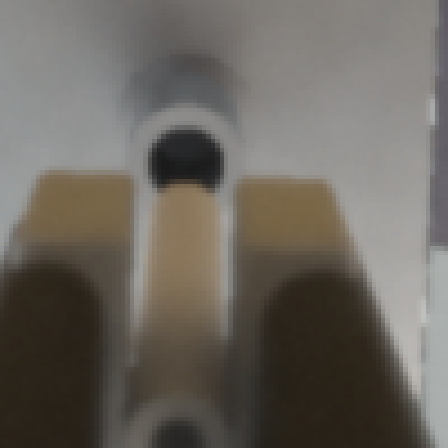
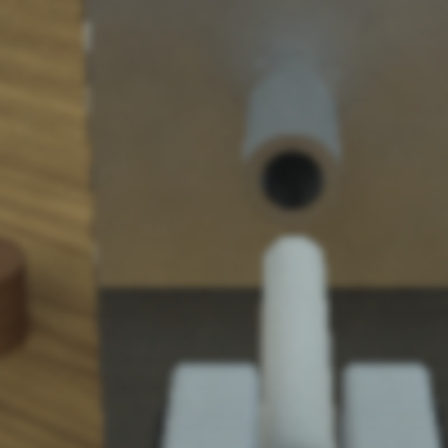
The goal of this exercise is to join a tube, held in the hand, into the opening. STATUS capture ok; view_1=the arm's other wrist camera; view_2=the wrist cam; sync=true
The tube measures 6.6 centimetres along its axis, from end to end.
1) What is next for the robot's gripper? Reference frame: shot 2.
It's lined up and straight, so push it straight in.
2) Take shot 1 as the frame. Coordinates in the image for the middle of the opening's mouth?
(186, 165)
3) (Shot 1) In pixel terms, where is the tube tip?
(184, 218)
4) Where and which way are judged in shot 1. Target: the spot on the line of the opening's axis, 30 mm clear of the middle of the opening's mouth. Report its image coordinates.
(185, 224)
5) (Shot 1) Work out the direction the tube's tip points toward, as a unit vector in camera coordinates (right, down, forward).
[0.01, -0.11, 0.99]
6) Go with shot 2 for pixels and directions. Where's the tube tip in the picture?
(293, 264)
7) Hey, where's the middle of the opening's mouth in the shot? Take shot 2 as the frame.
(292, 180)
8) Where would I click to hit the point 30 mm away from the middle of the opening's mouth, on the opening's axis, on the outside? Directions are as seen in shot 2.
(293, 282)
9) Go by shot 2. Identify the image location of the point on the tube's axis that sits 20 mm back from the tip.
(295, 349)
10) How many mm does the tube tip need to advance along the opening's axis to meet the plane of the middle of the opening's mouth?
25.7 mm
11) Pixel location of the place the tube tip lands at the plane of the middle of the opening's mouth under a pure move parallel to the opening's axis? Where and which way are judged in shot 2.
(293, 178)
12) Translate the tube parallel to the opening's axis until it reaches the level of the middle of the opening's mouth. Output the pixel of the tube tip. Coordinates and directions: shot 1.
(185, 167)
